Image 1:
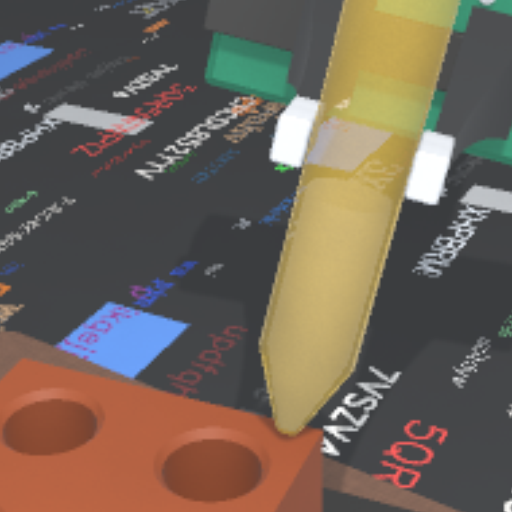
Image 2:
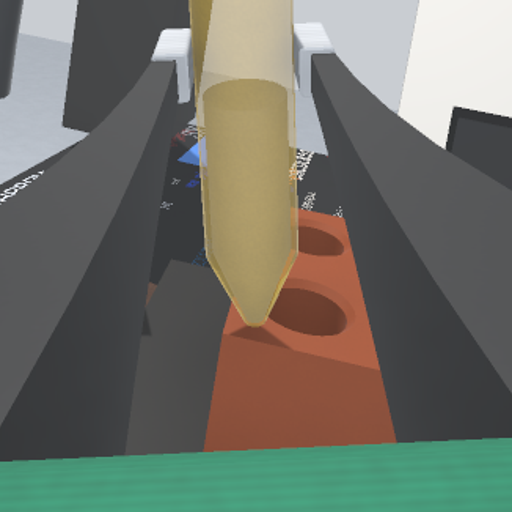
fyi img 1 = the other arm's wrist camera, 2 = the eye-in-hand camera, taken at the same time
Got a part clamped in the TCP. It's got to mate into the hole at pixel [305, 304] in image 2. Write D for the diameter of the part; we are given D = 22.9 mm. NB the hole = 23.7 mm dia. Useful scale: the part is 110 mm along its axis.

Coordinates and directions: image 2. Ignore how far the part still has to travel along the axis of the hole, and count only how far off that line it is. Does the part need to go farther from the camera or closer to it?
Farther from the camera, by 16.4 mm.

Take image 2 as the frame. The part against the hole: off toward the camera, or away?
toward the camera

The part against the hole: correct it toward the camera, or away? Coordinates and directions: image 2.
away

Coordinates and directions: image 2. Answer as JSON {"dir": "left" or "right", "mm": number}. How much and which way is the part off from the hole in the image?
{"dir": "left", "mm": 12.5}

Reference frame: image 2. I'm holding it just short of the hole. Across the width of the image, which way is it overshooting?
To the left.

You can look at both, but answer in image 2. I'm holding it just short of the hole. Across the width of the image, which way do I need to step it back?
To the right.

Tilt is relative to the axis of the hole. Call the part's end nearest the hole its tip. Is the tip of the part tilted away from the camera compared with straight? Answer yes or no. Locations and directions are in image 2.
yes

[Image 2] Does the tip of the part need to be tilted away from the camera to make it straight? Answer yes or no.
no

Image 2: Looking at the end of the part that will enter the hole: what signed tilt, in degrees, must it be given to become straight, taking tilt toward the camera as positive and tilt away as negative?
11°

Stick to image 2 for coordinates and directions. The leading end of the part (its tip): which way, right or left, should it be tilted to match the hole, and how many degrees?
Left, 10°
